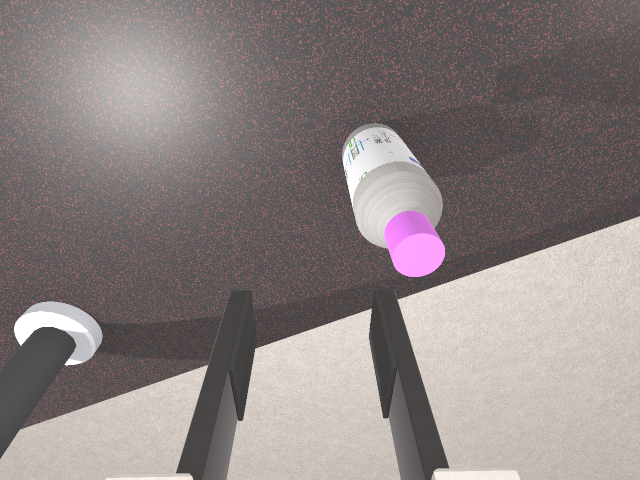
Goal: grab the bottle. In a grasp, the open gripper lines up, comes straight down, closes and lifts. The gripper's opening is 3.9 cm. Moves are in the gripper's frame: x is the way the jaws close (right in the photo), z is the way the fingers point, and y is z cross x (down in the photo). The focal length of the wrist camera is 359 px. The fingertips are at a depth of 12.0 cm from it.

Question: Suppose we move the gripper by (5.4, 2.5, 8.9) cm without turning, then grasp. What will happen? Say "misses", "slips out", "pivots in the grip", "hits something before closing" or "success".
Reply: success

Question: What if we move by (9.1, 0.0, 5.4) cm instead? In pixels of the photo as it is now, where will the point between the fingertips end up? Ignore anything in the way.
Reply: (507, 232)

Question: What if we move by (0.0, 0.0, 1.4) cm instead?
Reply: (312, 287)

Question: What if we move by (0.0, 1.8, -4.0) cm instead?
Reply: (313, 471)

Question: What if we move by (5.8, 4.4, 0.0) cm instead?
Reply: (458, 395)

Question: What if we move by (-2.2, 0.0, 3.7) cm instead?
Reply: (259, 254)

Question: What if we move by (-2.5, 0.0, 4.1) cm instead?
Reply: (254, 249)

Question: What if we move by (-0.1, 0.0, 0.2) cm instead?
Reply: (309, 310)

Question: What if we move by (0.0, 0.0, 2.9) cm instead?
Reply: (312, 264)
